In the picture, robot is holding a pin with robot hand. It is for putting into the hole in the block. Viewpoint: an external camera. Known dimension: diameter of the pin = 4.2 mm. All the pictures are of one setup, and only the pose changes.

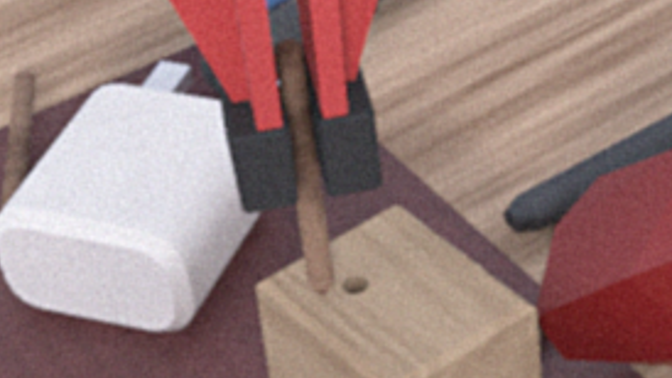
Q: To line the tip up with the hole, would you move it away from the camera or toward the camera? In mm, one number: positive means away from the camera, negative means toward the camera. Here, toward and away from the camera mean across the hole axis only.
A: +1.3
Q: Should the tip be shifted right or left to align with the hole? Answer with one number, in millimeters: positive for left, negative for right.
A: -5.2
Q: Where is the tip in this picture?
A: (323, 294)
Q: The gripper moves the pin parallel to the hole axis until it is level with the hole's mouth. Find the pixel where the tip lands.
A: (323, 294)
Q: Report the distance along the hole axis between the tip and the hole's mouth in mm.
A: 0.2 mm

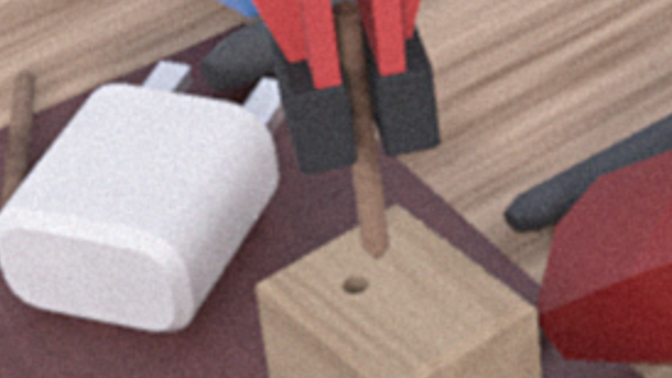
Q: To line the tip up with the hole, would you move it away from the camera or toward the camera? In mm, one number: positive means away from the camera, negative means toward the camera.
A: +3.5
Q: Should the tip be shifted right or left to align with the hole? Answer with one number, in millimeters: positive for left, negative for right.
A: +4.0
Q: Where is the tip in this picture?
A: (377, 257)
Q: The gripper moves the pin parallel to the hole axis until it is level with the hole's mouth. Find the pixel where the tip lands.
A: (382, 296)
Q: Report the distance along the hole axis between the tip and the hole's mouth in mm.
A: 8.0 mm

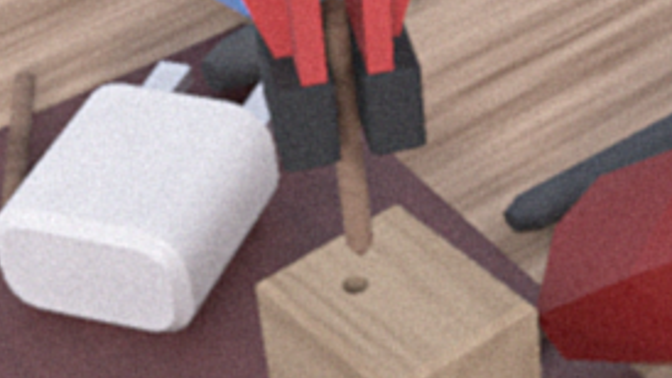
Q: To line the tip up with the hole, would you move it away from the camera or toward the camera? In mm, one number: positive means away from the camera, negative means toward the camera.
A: +5.9
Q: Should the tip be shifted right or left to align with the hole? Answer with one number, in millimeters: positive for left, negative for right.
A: +1.5
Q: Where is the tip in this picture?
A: (361, 254)
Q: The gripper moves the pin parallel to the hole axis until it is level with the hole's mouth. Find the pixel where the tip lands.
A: (367, 308)
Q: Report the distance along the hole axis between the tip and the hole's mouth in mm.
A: 11.2 mm

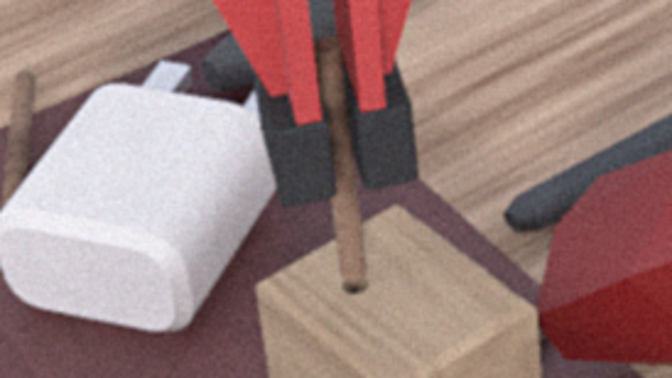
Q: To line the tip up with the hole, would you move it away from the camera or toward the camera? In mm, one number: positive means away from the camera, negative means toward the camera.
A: 0.0
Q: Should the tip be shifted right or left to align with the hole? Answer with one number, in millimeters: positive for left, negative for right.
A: 0.0
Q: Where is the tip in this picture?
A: (355, 284)
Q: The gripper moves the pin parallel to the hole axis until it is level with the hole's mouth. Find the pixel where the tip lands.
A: (355, 284)
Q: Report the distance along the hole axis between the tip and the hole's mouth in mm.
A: 0.2 mm

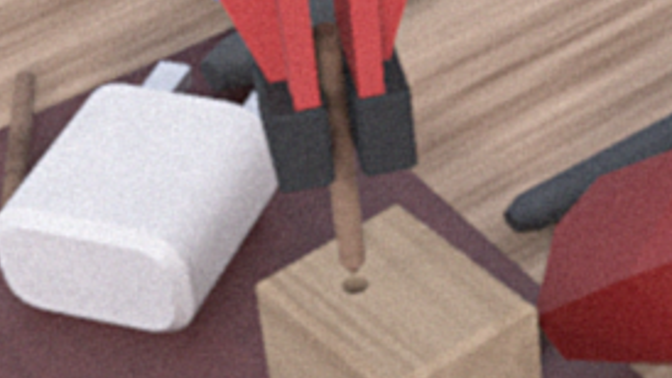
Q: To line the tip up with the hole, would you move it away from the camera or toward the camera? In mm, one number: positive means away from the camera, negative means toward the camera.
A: 0.0
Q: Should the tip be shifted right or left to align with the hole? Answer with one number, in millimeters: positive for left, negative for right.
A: +0.1
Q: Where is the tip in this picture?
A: (354, 271)
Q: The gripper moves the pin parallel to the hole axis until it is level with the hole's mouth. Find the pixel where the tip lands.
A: (355, 284)
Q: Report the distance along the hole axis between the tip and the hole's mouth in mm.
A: 2.8 mm

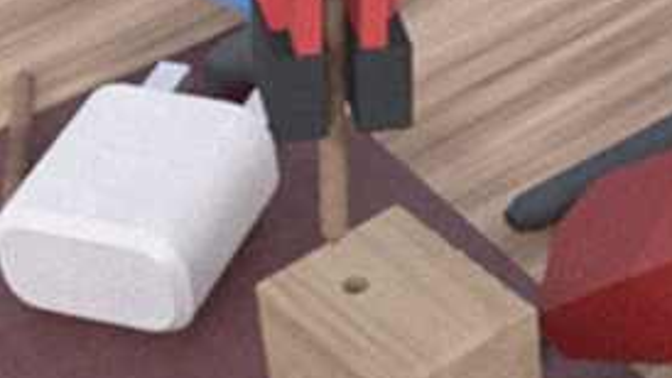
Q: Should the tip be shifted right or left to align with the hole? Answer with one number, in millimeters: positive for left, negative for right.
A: -2.4
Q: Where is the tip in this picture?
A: (334, 243)
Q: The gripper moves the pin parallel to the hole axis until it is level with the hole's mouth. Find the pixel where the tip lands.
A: (340, 286)
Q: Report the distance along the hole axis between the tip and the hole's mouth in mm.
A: 8.9 mm

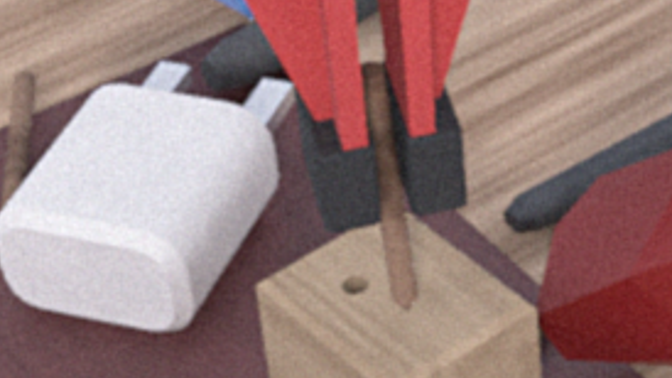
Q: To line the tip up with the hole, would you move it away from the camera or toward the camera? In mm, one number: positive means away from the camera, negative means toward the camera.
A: +7.2
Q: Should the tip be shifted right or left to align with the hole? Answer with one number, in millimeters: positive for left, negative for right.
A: +7.7
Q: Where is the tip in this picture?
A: (406, 308)
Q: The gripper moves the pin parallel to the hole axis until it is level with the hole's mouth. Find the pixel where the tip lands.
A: (407, 309)
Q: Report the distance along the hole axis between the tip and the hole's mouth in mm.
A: 0.2 mm
